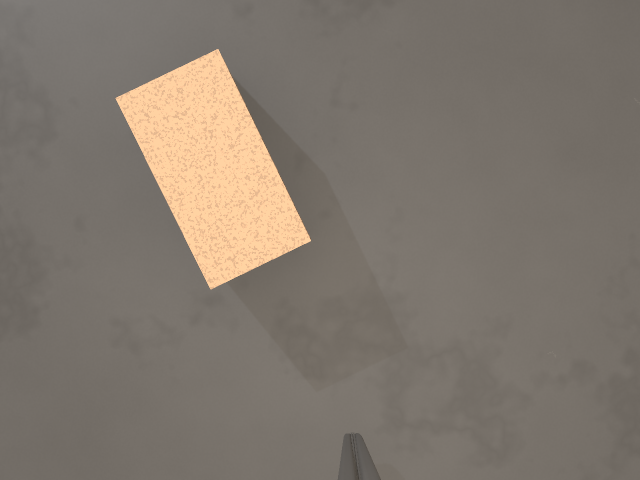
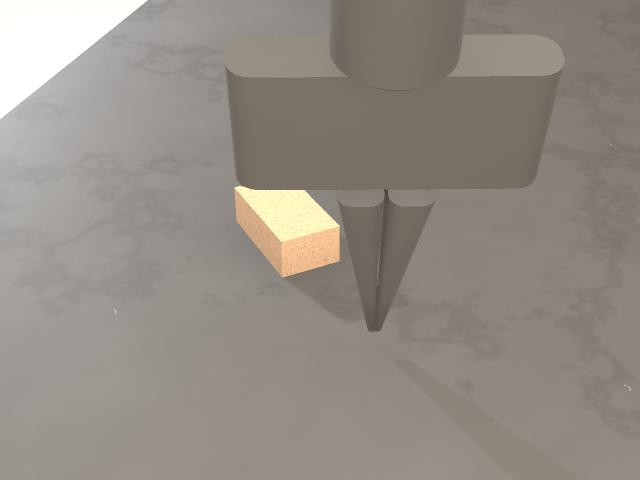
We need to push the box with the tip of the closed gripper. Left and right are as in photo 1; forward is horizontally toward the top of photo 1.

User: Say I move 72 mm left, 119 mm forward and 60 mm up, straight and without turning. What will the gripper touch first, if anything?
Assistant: Nothing

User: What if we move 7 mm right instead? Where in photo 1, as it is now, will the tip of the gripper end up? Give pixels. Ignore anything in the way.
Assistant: (370, 437)
